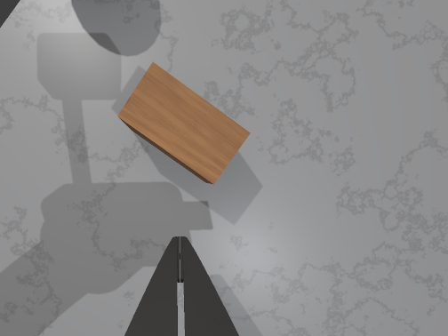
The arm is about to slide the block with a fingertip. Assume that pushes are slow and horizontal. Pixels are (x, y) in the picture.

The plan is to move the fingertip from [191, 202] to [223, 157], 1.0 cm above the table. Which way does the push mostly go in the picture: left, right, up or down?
up

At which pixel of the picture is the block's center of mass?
[183, 131]

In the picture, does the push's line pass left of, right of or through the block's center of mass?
Right of it

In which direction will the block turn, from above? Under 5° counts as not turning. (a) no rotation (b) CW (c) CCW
c
